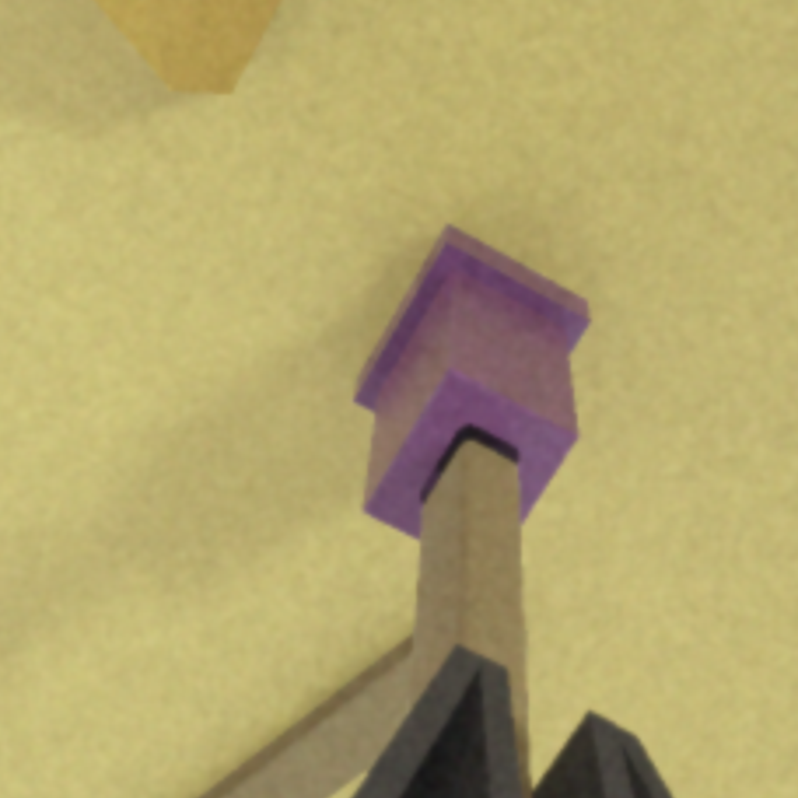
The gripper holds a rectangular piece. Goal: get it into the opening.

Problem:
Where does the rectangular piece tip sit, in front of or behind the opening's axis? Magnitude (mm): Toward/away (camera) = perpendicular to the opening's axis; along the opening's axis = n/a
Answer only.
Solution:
Behind, 0.1 mm
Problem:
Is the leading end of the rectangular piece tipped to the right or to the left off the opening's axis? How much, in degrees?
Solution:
0°
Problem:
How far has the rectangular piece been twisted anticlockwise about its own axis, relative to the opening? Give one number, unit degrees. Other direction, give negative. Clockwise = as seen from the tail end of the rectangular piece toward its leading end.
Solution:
0
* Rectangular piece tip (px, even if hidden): [470, 489]
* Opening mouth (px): [469, 476]
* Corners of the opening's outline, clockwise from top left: [464, 418], [525, 451], [474, 532], [414, 500]
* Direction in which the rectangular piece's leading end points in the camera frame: [0.03, -0.42, 0.91]
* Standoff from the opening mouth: 2.7 mm
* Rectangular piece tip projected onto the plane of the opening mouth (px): [470, 477]
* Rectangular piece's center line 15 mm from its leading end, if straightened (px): [469, 560]
